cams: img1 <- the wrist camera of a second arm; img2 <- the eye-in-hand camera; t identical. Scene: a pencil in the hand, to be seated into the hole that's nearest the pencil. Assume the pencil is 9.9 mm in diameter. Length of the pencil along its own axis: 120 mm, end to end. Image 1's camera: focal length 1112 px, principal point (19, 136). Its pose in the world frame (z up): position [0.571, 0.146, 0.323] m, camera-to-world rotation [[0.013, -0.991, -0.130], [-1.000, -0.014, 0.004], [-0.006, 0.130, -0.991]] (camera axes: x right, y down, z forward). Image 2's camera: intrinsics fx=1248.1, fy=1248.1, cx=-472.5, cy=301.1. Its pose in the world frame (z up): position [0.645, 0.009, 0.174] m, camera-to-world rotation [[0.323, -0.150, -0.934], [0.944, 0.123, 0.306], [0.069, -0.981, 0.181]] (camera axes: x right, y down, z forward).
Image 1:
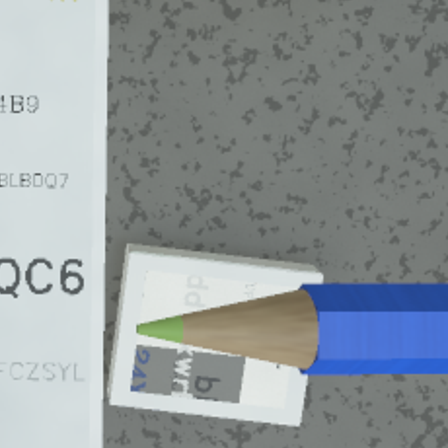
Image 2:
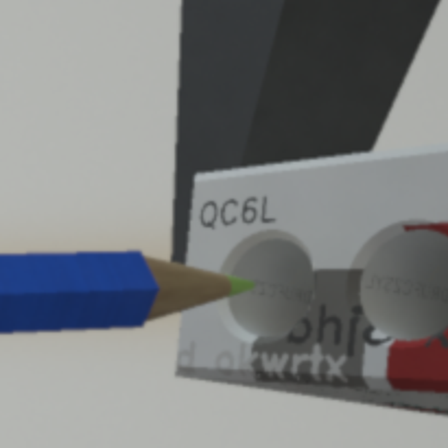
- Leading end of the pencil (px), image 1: (137, 329)
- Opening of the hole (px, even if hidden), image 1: (95, 351)
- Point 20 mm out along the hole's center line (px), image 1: (285, 354)
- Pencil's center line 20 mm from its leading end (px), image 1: (316, 328)
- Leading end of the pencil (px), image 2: (251, 285)
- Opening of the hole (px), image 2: (263, 286)
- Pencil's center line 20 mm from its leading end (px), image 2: (113, 289)
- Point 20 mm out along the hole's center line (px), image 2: (131, 262)
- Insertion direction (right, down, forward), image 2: [0.94, 0.13, 0.30]
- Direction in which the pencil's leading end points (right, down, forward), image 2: [0.95, -0.03, 0.30]
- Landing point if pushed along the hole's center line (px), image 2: (280, 290)
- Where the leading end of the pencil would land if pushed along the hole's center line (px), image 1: (95, 328)
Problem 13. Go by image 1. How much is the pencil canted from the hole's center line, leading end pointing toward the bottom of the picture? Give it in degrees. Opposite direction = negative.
1
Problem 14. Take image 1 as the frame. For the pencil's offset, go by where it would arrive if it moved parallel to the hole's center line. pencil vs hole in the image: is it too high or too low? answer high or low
high
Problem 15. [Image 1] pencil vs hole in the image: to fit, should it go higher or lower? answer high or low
low
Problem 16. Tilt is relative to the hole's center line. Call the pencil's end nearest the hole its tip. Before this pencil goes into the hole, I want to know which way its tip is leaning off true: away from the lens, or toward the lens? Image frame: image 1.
Toward the lens
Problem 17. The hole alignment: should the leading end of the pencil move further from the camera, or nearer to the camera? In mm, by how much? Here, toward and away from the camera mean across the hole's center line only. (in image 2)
2 mm further
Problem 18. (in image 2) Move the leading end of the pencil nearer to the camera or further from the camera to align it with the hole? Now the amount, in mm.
2 mm further
